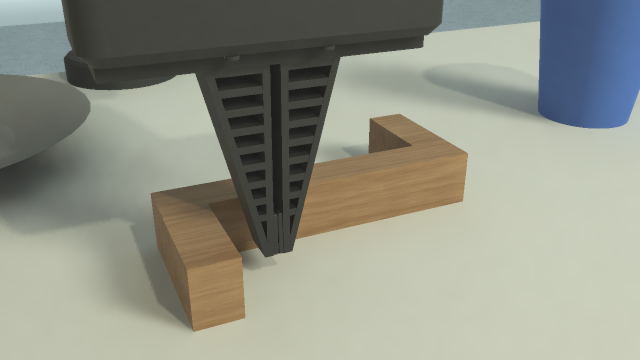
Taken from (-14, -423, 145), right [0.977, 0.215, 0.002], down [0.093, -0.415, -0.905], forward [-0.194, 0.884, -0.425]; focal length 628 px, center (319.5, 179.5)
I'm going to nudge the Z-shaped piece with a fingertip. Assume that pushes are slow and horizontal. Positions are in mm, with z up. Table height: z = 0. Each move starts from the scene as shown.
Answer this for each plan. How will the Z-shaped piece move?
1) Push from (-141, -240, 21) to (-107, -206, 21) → It slides along with almost no turn.
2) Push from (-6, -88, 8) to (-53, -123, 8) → It slides, and turns counterclockwise by about 5° (seen from above).
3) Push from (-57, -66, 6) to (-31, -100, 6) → It slides, and turns clockwise by about 15° (seen from above).
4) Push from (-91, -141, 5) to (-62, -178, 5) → It slides along with almost no turn.
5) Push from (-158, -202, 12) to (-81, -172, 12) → It slides, and turns counterclockwise by about 10° (seen from above).
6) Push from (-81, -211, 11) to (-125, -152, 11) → It slides, and turns clockwise by about 35° (seen from above).
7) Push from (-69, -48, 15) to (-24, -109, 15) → It slides, and turns clockwise by about 20° (seen from above).
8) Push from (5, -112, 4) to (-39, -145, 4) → It slides along with almost no turn.
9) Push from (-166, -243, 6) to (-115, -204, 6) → It slides along with almost no turn.
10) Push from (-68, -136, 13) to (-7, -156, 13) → It slides, and turns clockwise by about 25° (seen from above).
